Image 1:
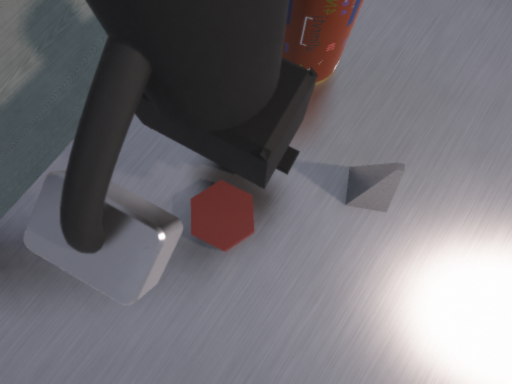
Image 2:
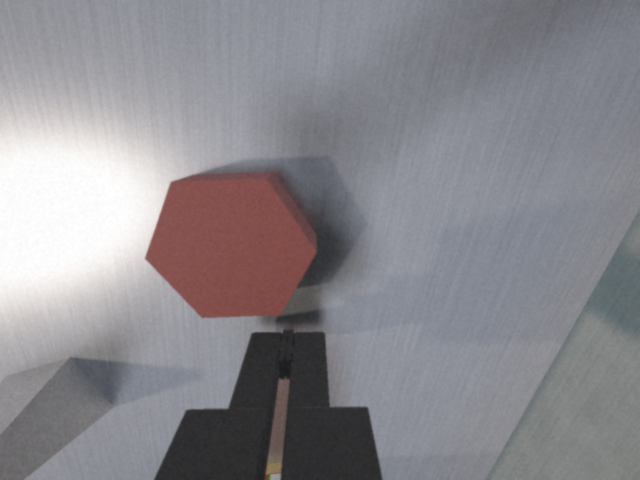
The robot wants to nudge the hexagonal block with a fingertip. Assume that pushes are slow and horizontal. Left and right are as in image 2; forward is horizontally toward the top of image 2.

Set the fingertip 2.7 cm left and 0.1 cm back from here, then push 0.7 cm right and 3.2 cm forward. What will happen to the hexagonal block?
It slides along with almost no turn.
